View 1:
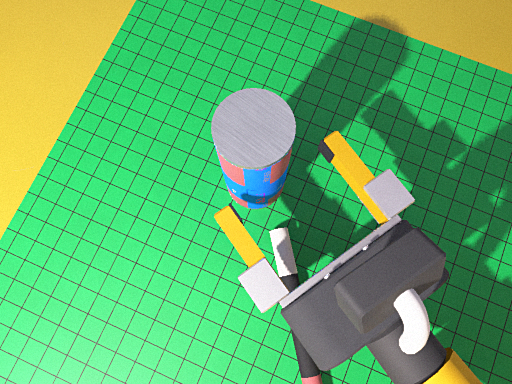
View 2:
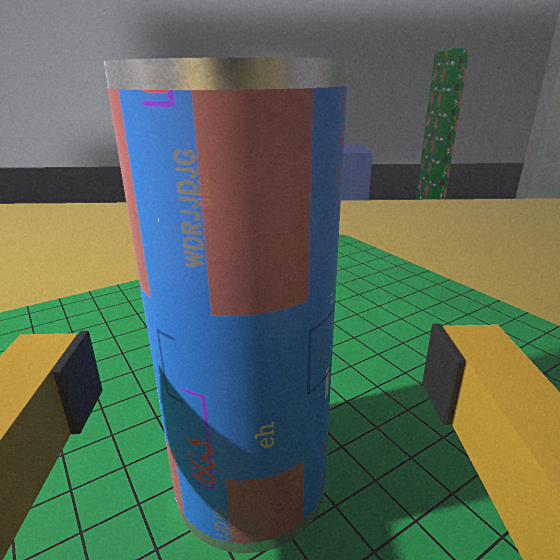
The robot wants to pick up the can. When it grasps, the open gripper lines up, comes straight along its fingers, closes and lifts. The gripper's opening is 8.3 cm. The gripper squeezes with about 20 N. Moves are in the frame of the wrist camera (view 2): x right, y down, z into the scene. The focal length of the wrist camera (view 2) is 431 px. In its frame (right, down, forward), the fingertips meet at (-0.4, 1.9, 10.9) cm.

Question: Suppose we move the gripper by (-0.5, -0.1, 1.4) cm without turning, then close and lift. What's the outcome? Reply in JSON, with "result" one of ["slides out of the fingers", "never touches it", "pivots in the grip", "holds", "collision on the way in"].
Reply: {"result": "holds"}

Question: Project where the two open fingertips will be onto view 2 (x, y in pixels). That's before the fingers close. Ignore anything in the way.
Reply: (99, 349) and (390, 343)

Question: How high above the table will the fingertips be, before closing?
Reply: 6.1 cm
